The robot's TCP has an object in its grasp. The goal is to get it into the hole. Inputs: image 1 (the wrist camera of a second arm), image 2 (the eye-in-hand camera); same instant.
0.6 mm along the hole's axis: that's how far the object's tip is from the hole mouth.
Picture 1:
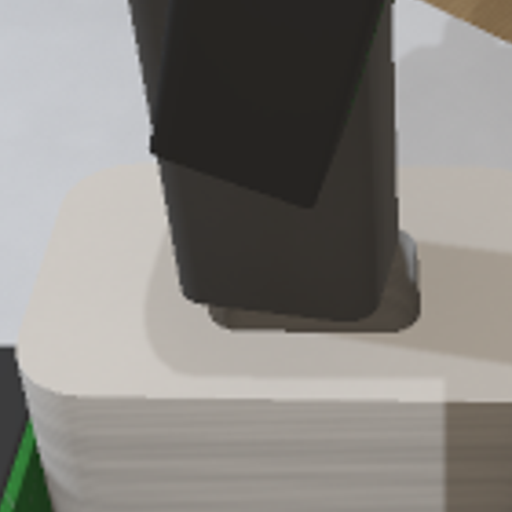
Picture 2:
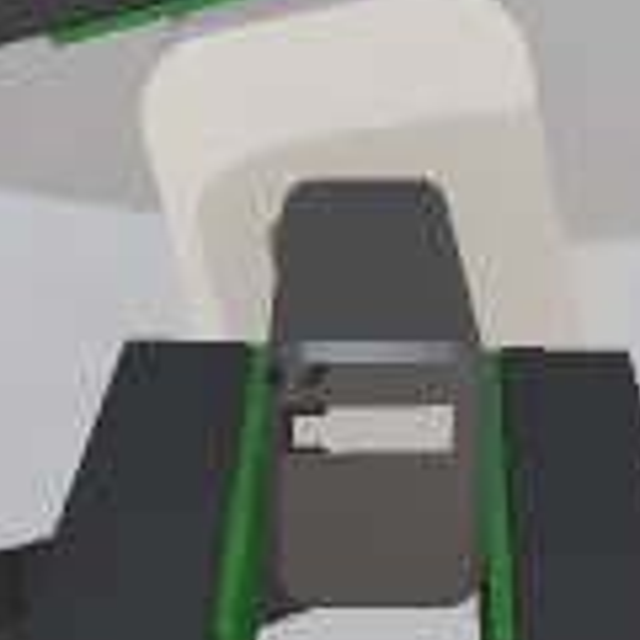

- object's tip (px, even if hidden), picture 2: x=365, y=278
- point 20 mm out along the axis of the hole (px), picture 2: x=377, y=405

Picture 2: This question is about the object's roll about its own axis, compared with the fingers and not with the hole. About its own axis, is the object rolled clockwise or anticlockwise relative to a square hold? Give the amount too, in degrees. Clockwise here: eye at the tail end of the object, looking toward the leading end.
anticlockwise, 1°
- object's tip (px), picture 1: x=292, y=269
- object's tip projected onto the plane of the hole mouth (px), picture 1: x=292, y=275

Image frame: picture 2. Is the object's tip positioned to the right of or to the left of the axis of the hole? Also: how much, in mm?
left, 0.2 mm
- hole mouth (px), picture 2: x=368, y=298

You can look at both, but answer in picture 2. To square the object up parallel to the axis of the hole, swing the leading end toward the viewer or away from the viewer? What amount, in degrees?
toward, 3°

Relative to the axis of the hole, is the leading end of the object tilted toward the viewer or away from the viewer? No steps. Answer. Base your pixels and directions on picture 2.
away

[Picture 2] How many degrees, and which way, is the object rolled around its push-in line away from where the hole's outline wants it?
12° clockwise.

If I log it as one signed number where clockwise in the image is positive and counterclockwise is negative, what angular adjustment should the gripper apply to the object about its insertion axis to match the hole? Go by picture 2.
-12°
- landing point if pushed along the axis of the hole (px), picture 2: x=364, y=275

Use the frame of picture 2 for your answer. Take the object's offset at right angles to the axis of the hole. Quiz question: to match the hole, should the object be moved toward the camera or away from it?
Away from it
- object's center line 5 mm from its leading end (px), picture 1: x=287, y=223
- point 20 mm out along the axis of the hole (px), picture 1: x=313, y=73
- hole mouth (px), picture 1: x=315, y=276
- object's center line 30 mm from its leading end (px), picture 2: x=373, y=425
